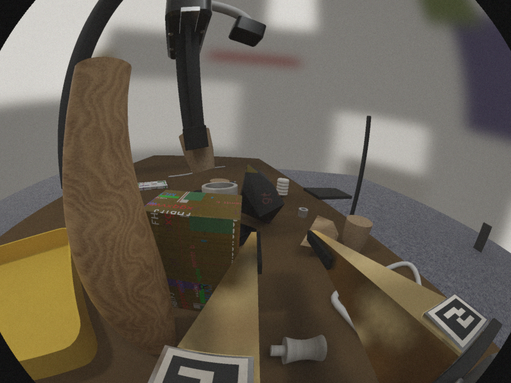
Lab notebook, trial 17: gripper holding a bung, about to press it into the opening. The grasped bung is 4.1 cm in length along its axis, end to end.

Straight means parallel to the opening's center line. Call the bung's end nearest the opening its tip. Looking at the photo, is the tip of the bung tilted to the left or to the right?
To the right.

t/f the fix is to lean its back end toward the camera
true

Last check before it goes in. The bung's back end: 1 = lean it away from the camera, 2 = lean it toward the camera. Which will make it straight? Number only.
2

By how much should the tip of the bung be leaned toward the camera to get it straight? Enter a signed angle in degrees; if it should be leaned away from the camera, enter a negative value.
-6°

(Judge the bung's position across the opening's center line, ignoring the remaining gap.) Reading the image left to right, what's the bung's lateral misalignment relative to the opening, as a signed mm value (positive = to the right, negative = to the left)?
-16.1 mm

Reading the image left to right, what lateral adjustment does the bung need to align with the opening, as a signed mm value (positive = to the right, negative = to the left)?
+16.1 mm

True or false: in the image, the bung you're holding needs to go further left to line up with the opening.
False
